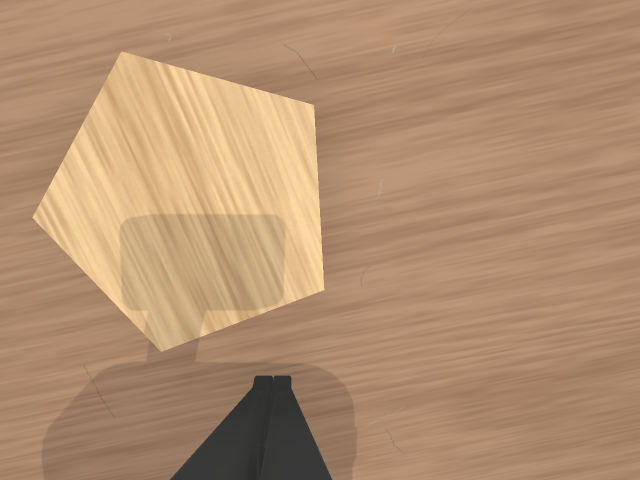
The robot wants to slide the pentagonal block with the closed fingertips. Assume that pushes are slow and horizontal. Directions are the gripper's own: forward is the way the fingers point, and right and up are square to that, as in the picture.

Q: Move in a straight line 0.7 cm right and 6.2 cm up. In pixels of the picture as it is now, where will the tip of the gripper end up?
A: (299, 195)

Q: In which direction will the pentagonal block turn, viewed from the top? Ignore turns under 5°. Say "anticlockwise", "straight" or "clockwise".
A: anticlockwise

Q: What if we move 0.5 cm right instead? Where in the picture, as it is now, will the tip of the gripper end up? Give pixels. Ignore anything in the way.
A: (289, 393)
